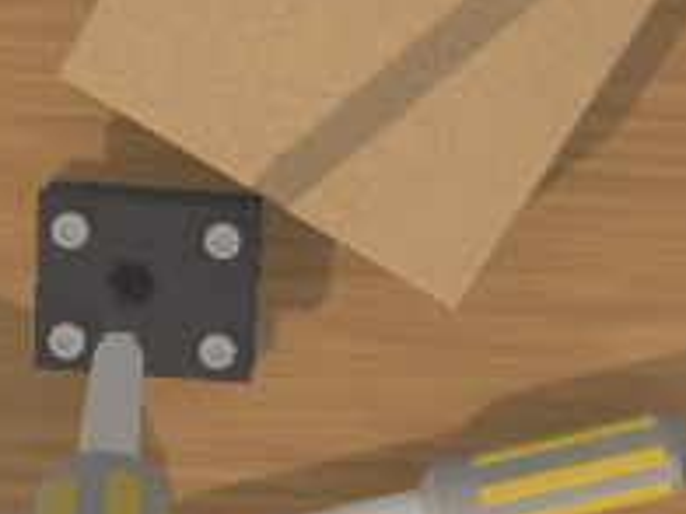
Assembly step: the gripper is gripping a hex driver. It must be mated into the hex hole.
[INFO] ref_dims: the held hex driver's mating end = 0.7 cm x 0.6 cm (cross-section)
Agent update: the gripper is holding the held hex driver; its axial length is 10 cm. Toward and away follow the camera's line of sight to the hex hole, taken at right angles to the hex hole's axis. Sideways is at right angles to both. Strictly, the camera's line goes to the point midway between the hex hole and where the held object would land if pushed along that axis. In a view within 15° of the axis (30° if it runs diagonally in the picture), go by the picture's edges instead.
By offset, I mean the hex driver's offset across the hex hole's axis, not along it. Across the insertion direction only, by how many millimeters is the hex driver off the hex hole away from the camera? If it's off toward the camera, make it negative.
+1.0 mm

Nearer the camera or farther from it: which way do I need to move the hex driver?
Nearer the camera.

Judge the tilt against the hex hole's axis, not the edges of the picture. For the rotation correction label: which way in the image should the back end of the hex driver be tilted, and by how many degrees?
Left, 6.2°

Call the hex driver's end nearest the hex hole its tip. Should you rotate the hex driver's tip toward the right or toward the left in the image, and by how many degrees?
Toward the right, 6.2°

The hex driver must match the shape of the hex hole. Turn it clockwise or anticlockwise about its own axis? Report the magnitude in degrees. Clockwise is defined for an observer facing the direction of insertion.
0.0°

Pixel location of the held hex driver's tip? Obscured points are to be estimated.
(119, 351)

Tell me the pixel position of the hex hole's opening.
(132, 284)

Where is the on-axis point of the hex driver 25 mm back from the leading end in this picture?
(112, 410)

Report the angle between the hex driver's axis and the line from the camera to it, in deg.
17.3°

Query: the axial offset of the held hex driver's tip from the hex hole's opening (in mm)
29.5 mm

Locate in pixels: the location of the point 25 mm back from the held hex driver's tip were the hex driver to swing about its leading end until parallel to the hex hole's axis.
(89, 408)

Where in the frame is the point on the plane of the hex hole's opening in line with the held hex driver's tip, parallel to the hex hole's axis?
(146, 298)

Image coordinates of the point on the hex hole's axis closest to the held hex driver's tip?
(102, 335)
